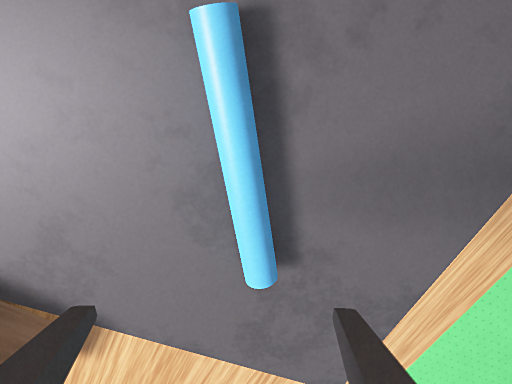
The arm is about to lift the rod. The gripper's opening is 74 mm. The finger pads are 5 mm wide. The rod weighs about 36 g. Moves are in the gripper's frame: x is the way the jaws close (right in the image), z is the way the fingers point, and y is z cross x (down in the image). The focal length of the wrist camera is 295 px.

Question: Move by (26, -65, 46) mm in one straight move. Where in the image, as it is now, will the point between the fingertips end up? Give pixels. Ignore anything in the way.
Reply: (294, 81)

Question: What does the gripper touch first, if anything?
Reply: Nothing

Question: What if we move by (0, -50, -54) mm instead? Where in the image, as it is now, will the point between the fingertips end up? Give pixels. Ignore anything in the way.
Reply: (114, 379)

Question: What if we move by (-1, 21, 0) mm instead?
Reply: (215, 356)
